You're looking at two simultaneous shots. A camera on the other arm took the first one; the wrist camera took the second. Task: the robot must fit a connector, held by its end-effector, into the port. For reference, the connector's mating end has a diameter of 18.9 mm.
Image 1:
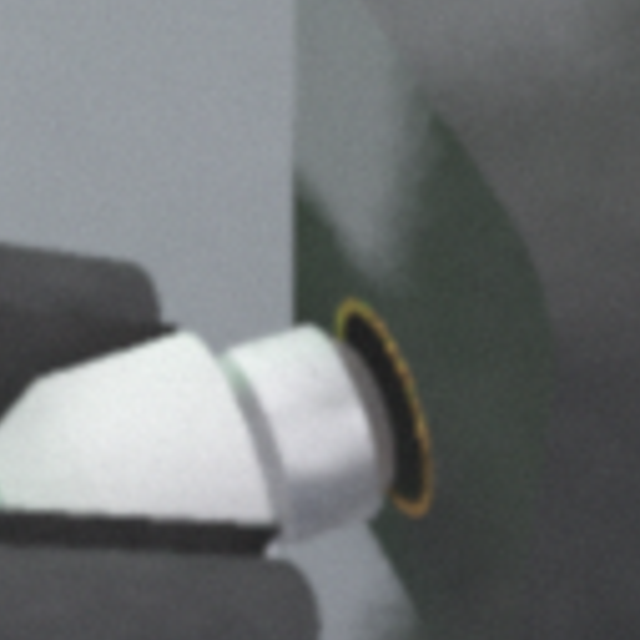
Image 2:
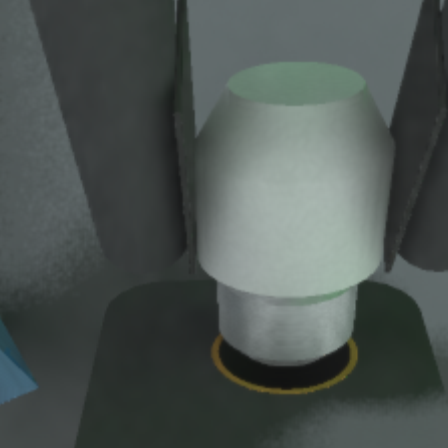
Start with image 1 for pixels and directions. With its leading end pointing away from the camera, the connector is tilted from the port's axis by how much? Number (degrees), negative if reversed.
0
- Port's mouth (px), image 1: [382, 408]
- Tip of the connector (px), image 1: [363, 413]
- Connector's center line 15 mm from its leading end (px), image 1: [215, 463]
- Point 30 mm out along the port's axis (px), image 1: [79, 509]
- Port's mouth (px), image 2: [284, 351]
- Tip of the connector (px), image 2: [284, 340]
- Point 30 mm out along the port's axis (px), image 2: [294, 143]
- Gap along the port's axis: 1.9 mm
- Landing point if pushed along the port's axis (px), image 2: [284, 351]
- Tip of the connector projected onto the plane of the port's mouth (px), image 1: [382, 407]
